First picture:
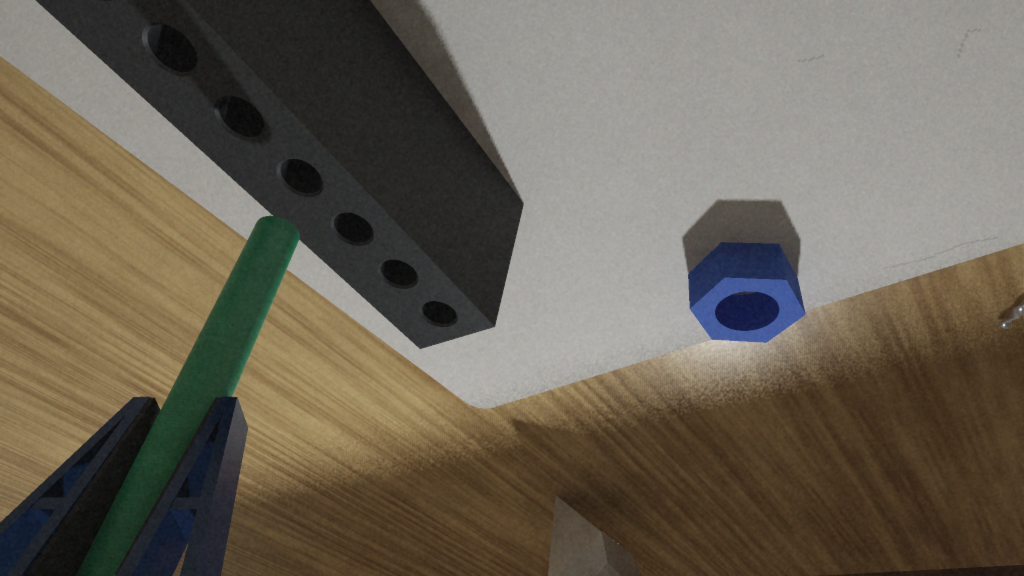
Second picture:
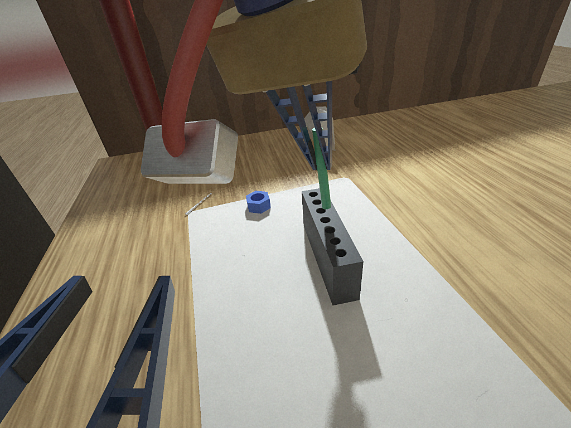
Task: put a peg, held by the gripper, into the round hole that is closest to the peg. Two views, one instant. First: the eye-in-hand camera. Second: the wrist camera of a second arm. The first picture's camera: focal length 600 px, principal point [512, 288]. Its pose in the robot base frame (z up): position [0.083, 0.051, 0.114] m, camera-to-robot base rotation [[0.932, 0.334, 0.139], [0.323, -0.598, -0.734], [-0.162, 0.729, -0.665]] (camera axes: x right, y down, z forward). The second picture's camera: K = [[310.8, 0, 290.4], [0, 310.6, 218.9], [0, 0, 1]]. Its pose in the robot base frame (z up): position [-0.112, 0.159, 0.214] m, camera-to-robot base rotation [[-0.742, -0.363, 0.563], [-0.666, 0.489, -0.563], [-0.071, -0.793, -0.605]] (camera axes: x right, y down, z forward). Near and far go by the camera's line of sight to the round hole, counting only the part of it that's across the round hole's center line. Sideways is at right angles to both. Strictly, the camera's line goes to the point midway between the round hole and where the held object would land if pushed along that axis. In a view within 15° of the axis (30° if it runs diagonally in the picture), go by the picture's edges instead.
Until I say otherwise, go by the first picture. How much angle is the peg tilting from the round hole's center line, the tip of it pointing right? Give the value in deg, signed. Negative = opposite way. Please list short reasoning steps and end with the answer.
Tip at [277, 232]
50 mm back along its center line: [182, 436]
If it were straight, that would be at [151, 432]
The difference has a component of 28.4 px right
At about 6.47 px/mm, that's 28.4 / 6.47 = 4.4 mm
Its back end leans asin(4.4 / 50) = 5° that way, so its tip points left
Answer: -5
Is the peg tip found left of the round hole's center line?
No
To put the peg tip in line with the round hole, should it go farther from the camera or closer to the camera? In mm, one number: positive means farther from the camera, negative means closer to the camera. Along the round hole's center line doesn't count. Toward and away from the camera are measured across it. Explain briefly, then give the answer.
The first picture: tip at [277, 232], round hole at [300, 178]
The second picture: tip at [326, 206], round hole at [325, 219]
Let g be the gap along the axis, d the offset away from the first picture's camera, and s the offset to the right in the first picture
s ≈ 2.2 mm
In the first picture it looks 12.7 mm out along the axis: 0.72 g + 0.69 d - 0.01 s = 12.7
In the second picture it looks 1.5 mm across the axis (right is positive): 0.82 d - 0.57 s = 1.5
Solving: g = 14.5 mm, d = 3.4 mm
Answer: -3.4
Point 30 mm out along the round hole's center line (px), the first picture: [240, 269]
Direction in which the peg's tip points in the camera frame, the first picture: [0.06, -0.74, 0.67]
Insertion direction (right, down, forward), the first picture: [0.16, -0.73, 0.67]
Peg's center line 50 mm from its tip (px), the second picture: [321, 163]
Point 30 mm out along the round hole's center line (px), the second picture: [325, 196]
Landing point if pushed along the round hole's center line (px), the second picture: [326, 217]
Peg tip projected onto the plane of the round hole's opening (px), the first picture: [303, 191]
